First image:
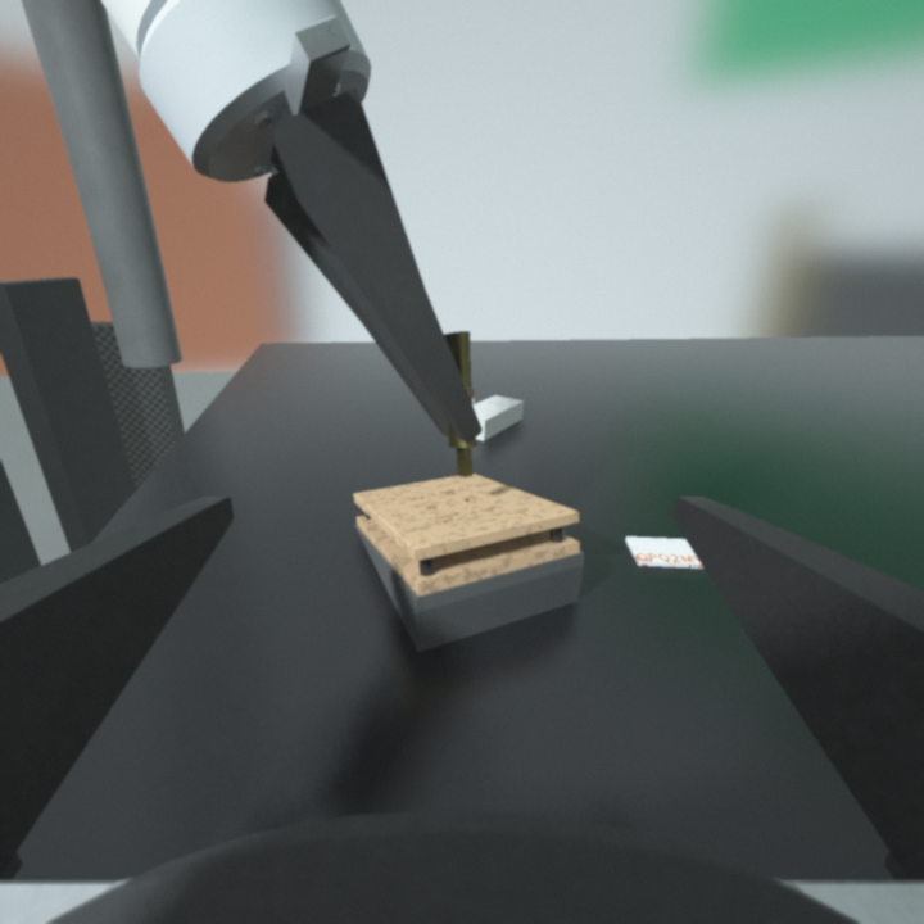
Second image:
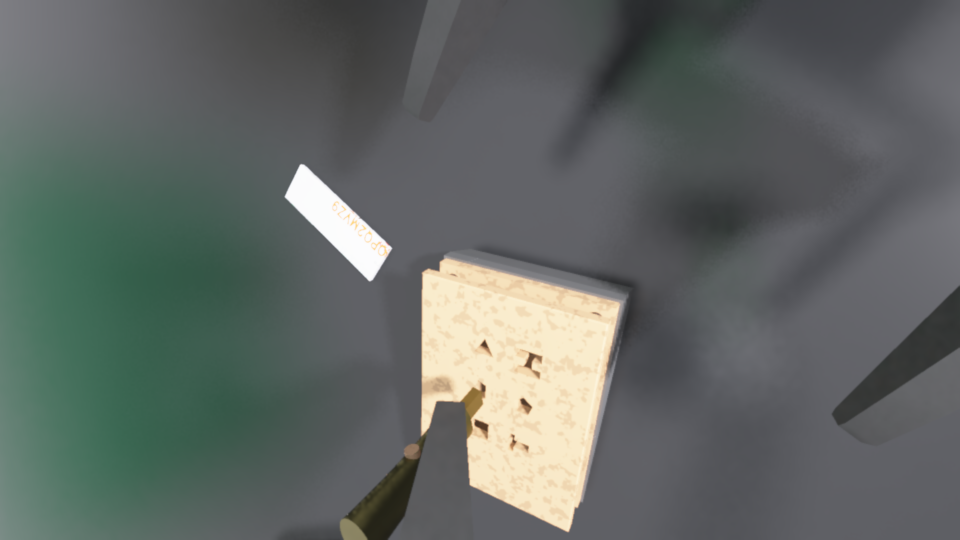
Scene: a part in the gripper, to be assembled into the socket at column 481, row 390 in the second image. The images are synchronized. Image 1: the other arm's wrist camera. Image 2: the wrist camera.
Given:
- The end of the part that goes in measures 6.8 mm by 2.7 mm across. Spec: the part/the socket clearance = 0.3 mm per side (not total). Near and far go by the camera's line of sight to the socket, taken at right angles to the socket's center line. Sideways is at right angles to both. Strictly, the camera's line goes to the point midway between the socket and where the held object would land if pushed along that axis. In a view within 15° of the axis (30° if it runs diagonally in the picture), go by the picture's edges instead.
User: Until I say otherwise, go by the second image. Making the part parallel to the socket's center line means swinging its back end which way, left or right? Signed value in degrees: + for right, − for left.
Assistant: 0
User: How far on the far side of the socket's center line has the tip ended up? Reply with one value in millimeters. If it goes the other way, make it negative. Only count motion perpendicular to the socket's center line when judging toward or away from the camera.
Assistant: -9.2
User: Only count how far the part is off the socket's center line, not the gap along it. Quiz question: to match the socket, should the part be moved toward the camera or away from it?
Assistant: Away from it
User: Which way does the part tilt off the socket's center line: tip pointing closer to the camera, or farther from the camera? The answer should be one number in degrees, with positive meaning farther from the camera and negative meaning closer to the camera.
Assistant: -4
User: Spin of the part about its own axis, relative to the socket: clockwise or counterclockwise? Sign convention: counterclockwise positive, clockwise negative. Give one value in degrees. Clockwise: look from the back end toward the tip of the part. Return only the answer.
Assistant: 11
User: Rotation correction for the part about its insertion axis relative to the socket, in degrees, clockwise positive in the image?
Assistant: +11
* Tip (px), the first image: [464, 476]
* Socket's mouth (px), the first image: [468, 500]
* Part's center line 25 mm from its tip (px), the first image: [460, 409]
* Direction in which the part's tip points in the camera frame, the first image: [0.06, 0.99, 0.11]
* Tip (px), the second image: [478, 396]
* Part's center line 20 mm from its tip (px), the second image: [441, 440]
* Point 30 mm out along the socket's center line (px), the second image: [432, 449]
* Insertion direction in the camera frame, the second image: [0.46, -0.33, 0.82]
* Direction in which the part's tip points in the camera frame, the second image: [0.50, -0.38, 0.78]
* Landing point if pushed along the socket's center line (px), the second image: [495, 375]
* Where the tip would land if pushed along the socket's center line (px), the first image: [466, 507]
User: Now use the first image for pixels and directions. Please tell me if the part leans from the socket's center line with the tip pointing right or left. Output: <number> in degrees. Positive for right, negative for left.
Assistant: -1
